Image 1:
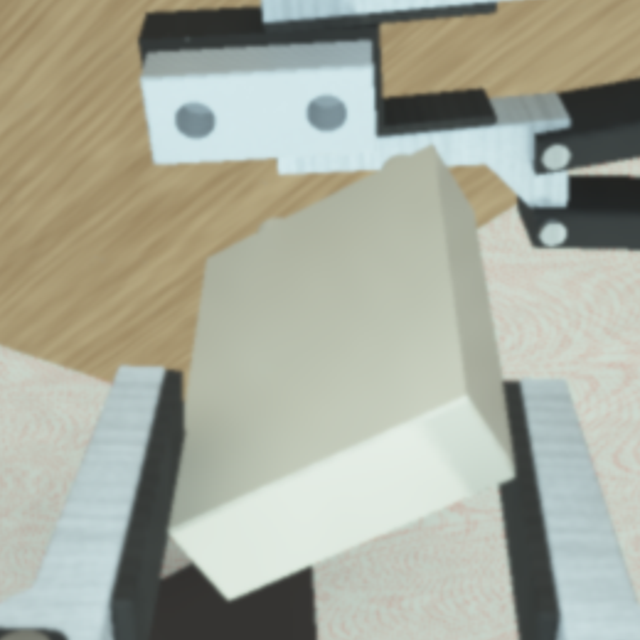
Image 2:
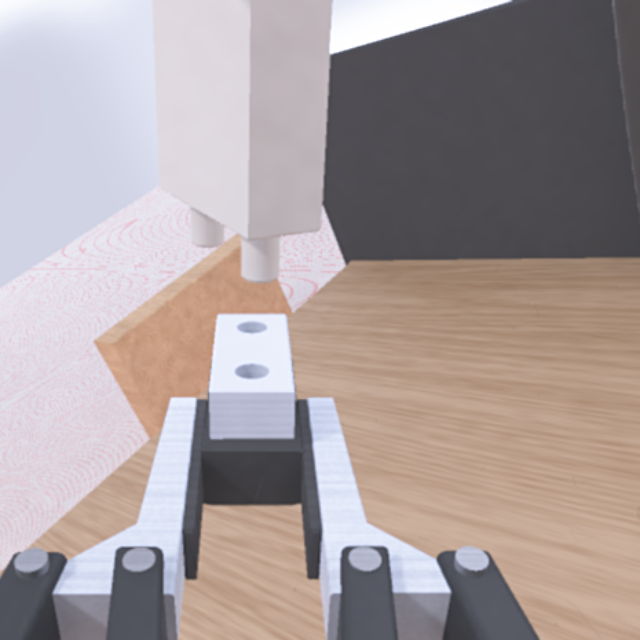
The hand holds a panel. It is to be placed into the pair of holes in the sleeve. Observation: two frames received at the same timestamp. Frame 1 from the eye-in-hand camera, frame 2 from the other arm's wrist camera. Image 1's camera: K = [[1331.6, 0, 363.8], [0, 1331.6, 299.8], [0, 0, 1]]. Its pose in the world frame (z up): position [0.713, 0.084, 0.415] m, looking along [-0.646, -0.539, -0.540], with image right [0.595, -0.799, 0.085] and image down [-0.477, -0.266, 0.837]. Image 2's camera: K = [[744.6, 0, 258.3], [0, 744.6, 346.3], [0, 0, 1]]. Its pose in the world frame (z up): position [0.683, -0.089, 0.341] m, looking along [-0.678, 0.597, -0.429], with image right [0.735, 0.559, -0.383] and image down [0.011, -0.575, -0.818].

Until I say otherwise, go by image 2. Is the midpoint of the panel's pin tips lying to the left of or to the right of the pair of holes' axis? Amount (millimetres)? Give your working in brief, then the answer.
Tip at [232, 260], pair of holes at [252, 347]
Gap along the axis ≈ 21.3 mm
Pushed straight in, it lands at [233, 375]
Its miss has a component of 18.5 px to the left
Scale that way ≈ 5.44 px/mm
Offset = 18.5 / 5.44 = 3.4 mm
Final answer: 3.4 mm left

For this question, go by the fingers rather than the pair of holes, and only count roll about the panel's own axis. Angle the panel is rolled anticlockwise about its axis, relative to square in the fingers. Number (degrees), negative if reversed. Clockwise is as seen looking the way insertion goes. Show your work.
Across its tip, its midline runs from [216, 262] to [247, 257]
Square in the fingers, that would run from [215, 259] to [249, 260]
So it's rolled about 32° anticlockwise
Final answer: 32

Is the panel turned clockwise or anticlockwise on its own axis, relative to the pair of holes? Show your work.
Across its tip, its midline runs from [216, 262] to [247, 257]
Matched to the pair of holes, that would run from [215, 259] to [249, 260]
So it's rolled about 27° anticlockwise
Final answer: anticlockwise

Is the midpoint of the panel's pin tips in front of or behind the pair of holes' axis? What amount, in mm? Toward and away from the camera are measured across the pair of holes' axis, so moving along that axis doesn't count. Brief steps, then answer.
Image 2: tip at [232, 260], pair of holes at [252, 347]
Image 1: tip at [339, 202], pair of holes at [260, 117]
Let g be the gap along the axis, d the offset away from image 2's camera, and s the offset to the right in image 2
s ≈ -3.4 mm
In image 2 it looks 14.5 mm out along the axis: 0.91 g + 0.42 d + 0.01 s = 14.5
In image 1 it looks 12.0 mm across the axis (right is positive): -0.98 d - 0.19 s = 12.0
Solving: g = 21.3 mm, d = -11.6 mm
Final answer: 11.6 mm in front

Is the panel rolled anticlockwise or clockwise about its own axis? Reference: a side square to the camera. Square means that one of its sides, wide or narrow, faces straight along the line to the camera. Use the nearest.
anticlockwise
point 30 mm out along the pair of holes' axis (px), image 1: [250, 219]
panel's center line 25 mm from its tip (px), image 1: [339, 301]
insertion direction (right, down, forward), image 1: [-0.02, -0.57, 0.82]
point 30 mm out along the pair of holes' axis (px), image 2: [251, 191]
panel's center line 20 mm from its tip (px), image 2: [232, 135]
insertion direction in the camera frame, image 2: [0.00, 0.91, 0.41]
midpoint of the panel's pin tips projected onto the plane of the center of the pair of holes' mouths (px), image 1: [338, 131]
